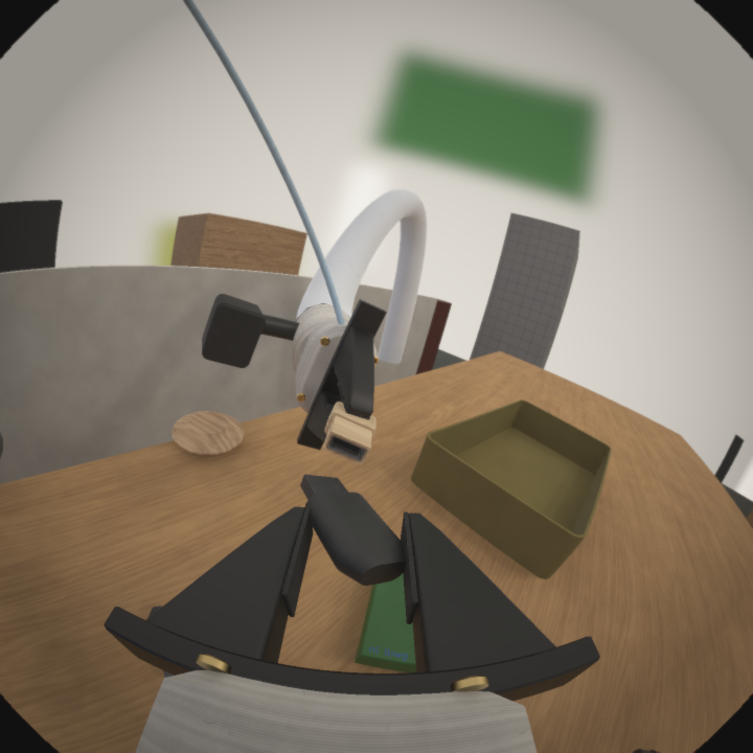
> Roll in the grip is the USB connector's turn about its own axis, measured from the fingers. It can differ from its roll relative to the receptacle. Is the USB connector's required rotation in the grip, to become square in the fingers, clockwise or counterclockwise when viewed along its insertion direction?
Counterclockwise
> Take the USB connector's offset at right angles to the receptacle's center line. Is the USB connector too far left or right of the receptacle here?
left
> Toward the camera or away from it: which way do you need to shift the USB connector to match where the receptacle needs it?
Toward
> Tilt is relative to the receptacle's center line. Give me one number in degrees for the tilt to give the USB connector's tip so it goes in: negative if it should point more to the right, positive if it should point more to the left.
-30°
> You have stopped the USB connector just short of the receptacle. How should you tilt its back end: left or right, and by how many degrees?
Left, 30°
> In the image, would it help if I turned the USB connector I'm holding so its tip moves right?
Yes
